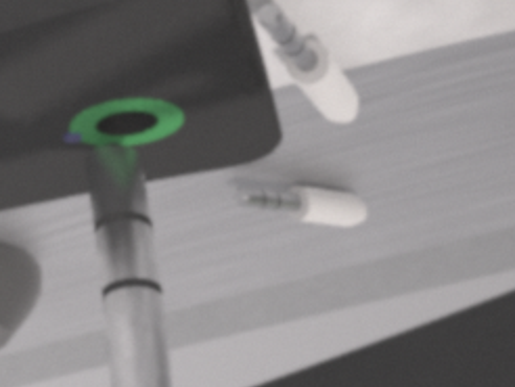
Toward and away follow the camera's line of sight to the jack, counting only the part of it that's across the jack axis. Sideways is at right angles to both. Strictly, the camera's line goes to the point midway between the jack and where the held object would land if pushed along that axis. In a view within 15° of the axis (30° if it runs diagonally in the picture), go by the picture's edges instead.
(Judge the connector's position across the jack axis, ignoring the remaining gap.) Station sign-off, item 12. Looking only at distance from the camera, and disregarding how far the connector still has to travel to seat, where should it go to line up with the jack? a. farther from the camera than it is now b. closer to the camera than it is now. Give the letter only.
b

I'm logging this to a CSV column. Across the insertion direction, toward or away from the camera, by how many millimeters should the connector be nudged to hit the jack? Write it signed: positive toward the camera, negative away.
3.8

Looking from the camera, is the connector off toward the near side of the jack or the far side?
Far side

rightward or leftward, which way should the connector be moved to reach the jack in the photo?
rightward

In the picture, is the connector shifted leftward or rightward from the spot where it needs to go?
It's shifted leftward.

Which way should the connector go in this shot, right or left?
It should go right.

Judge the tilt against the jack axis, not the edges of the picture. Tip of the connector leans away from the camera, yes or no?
Yes

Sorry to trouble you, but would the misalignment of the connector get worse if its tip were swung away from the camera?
Yes
